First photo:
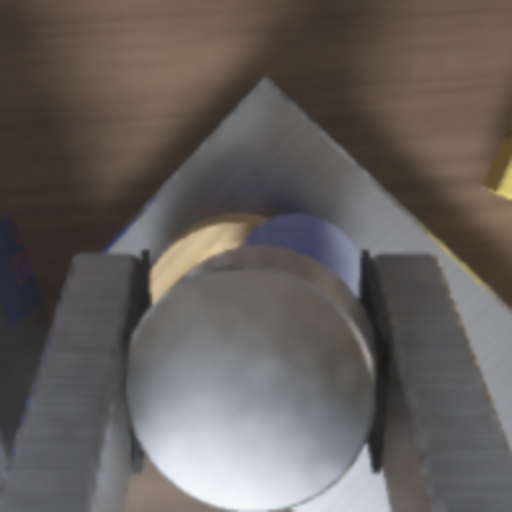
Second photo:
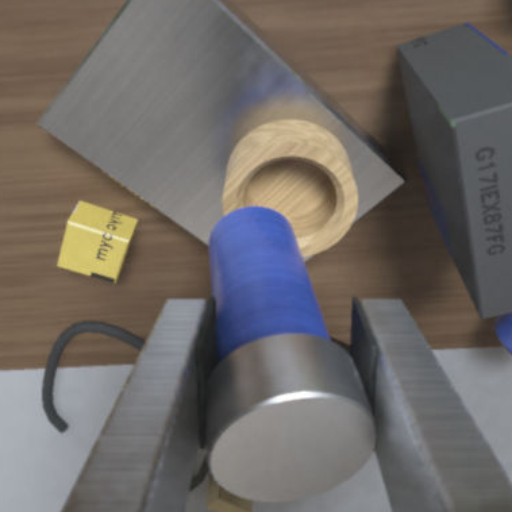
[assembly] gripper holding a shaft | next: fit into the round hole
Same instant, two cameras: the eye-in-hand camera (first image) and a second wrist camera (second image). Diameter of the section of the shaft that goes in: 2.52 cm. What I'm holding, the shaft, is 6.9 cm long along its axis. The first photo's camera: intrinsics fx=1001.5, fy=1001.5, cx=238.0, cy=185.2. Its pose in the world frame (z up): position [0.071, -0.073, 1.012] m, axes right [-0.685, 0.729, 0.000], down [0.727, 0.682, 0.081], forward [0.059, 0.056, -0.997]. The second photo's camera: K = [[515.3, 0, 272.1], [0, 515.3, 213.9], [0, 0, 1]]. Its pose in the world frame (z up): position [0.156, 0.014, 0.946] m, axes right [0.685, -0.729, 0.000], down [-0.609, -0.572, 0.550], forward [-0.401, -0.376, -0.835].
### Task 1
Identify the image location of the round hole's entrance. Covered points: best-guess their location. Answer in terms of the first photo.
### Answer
x=238, y=322

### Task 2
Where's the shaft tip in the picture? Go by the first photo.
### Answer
x=297, y=278

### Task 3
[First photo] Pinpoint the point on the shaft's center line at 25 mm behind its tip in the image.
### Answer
x=284, y=308

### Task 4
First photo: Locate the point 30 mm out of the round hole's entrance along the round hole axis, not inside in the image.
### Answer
x=238, y=362

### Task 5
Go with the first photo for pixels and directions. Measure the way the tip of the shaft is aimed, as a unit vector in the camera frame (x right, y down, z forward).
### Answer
[0.15, -0.11, 0.98]

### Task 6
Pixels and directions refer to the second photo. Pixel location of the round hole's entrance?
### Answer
x=290, y=205

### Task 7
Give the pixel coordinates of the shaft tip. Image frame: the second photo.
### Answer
x=251, y=239

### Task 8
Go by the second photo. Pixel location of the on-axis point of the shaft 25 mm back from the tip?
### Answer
x=262, y=295

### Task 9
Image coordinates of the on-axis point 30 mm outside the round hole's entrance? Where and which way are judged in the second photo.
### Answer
x=293, y=271

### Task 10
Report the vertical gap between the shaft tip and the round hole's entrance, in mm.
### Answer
4.1

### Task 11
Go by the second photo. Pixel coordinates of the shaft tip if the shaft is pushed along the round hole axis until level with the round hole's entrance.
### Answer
x=251, y=231

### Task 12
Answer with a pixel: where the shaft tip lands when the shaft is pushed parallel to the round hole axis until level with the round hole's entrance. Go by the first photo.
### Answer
x=296, y=274

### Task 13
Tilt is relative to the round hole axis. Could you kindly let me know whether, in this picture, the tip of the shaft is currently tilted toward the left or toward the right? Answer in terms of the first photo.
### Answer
The tip is tilted toward the right.

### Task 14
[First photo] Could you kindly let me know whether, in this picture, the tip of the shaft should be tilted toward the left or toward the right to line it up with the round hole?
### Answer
The tip should be tilted toward the left.

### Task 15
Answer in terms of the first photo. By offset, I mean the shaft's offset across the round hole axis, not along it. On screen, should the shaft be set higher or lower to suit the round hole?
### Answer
lower

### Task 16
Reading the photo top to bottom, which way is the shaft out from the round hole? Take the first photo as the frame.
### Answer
Toward the top

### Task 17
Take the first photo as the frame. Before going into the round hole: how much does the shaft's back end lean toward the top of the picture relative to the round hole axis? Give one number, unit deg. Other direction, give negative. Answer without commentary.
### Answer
-2

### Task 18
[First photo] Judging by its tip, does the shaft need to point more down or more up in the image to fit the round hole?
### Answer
down
